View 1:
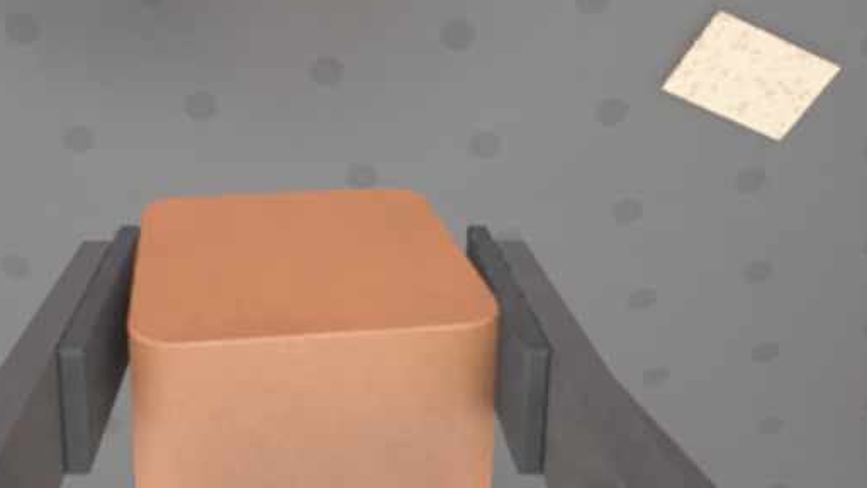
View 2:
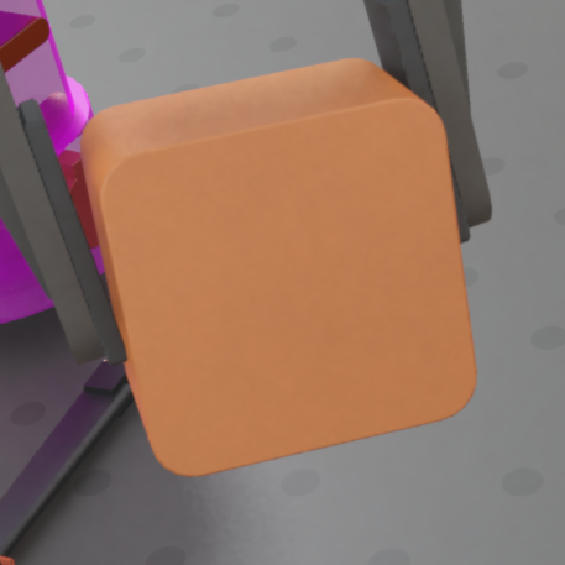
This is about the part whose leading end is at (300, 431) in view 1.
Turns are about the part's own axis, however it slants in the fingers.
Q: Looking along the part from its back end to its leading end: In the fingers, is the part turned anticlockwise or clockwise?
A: Anticlockwise
